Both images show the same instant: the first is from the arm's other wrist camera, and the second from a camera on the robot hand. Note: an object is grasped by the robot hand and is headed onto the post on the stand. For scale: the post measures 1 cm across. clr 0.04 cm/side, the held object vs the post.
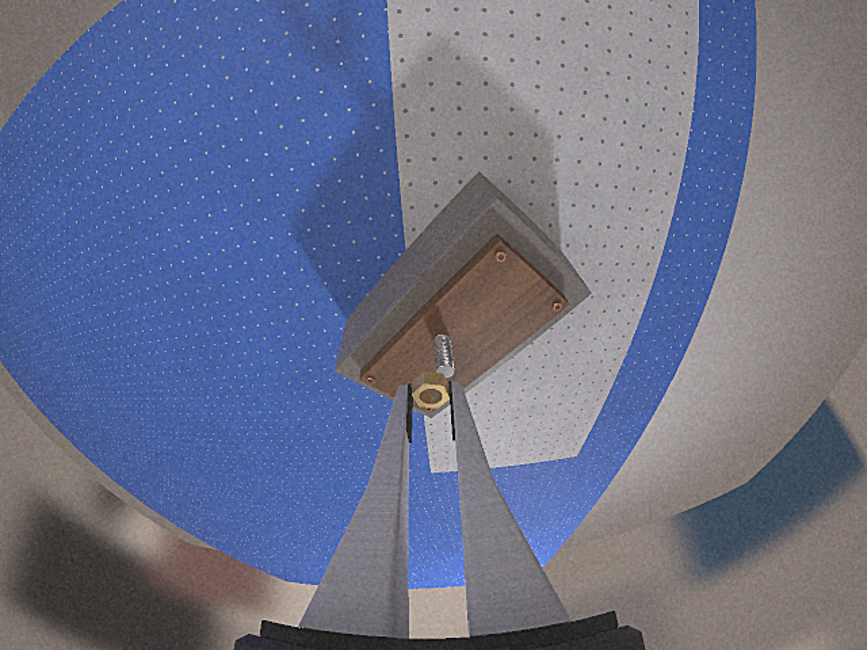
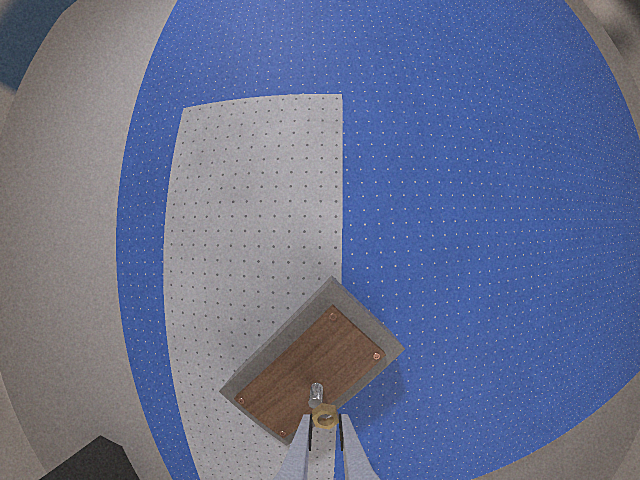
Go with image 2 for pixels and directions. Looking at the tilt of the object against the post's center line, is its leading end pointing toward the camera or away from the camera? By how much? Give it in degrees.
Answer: 3° toward
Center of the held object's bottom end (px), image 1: [430, 383]
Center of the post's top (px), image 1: [444, 372]
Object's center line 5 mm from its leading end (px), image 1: [430, 391]
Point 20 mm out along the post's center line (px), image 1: [447, 403]
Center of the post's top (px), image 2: [315, 403]
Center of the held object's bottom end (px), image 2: [325, 412]
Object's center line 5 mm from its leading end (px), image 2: [325, 416]
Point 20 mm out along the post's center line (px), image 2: [313, 419]
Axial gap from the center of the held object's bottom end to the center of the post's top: 8.6 mm
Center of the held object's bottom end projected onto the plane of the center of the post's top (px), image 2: [325, 405]
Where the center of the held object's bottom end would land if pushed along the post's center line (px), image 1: [430, 370]
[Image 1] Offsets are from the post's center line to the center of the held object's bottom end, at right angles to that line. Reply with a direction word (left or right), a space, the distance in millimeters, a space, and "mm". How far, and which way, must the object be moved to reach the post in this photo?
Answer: right 7.4 mm
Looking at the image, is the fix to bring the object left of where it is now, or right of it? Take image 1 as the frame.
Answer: The fix is to bring it right.
